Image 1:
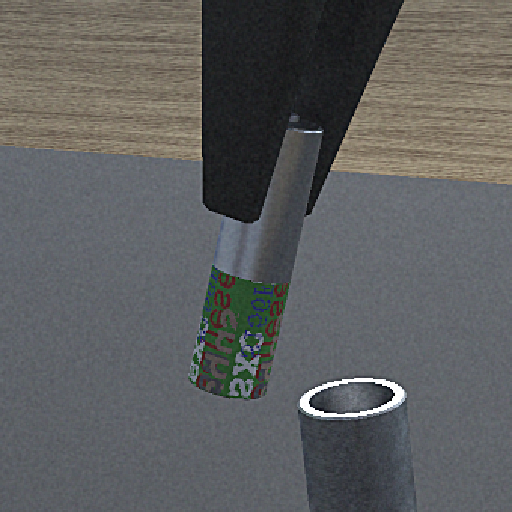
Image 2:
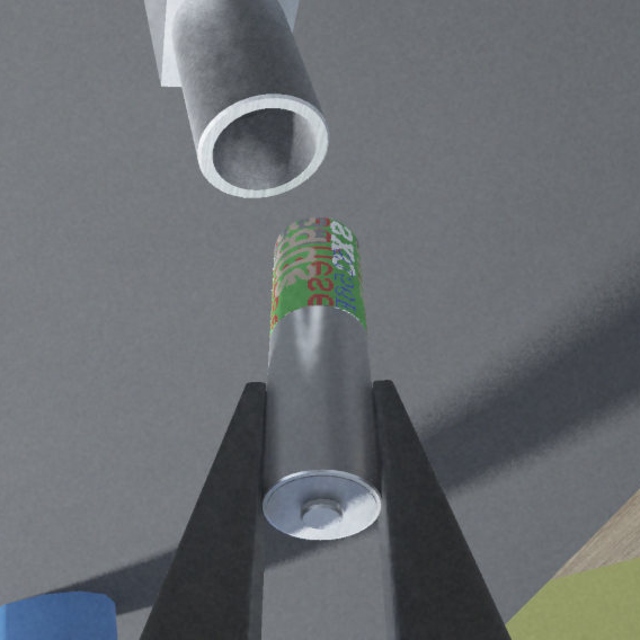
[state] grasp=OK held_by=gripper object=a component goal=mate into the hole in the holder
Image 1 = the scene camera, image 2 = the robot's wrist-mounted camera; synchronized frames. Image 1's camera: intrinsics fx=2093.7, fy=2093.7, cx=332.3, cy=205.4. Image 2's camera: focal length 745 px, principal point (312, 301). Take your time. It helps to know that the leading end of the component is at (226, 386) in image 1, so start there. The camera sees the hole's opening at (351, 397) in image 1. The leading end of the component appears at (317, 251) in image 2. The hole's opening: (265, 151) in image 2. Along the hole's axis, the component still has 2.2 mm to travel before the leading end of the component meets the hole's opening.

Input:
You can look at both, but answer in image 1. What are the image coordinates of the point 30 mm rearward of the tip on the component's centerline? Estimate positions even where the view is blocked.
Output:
(261, 228)

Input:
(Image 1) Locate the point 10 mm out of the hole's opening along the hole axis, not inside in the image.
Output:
(345, 344)

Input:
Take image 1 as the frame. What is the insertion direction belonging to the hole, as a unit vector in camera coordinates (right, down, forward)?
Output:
[0.10, 0.96, 0.27]

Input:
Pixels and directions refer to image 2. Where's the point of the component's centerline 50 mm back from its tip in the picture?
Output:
(321, 509)

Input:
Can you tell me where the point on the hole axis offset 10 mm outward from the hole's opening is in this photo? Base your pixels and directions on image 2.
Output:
(280, 200)

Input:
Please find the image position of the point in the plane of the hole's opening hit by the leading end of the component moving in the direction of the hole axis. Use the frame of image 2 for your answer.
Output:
(313, 241)

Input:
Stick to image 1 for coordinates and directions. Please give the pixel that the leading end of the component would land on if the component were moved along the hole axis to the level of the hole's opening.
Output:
(228, 398)

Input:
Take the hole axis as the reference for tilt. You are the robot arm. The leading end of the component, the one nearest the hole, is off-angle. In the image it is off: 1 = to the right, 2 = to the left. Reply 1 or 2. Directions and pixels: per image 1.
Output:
2

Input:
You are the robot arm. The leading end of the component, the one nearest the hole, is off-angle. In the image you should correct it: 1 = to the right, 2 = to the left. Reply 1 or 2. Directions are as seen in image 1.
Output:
1

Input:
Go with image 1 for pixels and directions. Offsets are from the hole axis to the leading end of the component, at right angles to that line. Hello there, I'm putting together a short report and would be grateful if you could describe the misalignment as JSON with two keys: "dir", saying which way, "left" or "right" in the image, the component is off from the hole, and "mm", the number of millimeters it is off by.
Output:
{"dir": "left", "mm": 22.0}

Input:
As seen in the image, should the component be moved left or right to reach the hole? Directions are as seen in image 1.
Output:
Right

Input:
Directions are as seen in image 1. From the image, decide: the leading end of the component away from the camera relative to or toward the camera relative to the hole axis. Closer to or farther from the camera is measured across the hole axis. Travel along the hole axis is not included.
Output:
away

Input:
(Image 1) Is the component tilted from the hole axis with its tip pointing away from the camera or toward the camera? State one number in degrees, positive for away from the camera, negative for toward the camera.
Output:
-3

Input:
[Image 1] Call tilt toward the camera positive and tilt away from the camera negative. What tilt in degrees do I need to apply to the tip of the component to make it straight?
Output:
-3°

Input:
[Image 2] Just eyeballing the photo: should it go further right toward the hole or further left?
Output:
It should go further left.

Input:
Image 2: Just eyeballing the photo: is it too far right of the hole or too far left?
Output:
It's too far right.

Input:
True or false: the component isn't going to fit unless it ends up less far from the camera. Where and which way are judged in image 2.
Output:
True
